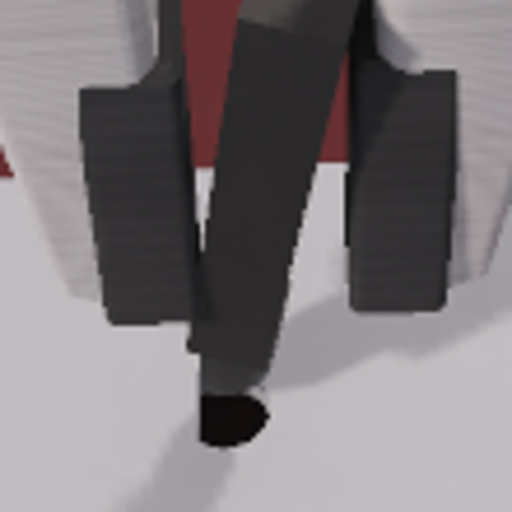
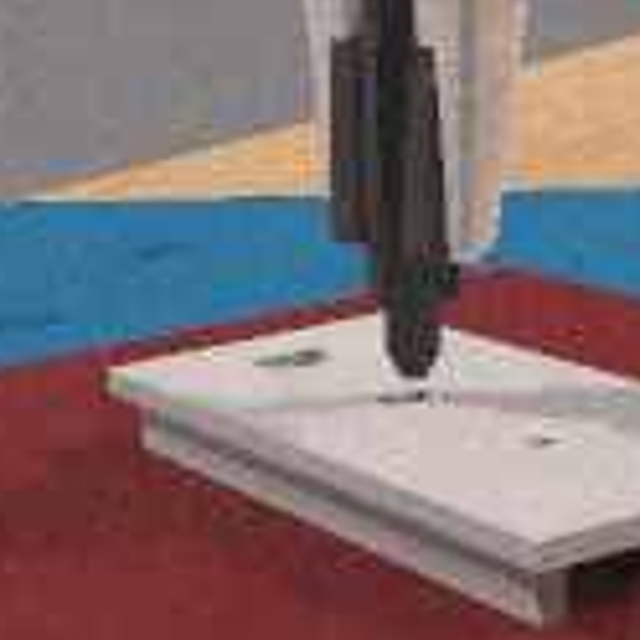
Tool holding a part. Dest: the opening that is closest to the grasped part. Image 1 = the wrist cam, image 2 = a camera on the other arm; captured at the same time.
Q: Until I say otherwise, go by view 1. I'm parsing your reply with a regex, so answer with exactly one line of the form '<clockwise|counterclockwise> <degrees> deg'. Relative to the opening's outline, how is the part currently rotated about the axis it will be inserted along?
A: clockwise 14 deg

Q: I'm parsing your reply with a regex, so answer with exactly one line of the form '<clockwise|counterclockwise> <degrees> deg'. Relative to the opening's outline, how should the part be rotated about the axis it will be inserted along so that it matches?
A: counterclockwise 14 deg

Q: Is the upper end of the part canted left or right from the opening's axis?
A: Right

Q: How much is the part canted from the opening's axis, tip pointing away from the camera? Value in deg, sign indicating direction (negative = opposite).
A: +1
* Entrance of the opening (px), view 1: (225, 408)
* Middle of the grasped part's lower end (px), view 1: (224, 377)
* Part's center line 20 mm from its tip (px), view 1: (259, 206)
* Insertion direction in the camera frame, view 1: [0.04, 0.38, 0.92]
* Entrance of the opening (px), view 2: (405, 396)
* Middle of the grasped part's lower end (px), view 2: (413, 375)
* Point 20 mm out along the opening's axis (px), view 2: (390, 206)
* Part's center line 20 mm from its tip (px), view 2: (412, 190)
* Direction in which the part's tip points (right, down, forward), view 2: [0.01, 0.93, 0.38]
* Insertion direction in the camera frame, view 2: [0.08, 0.96, 0.25]
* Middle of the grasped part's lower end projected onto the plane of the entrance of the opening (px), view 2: (415, 394)
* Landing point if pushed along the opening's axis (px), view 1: (225, 393)
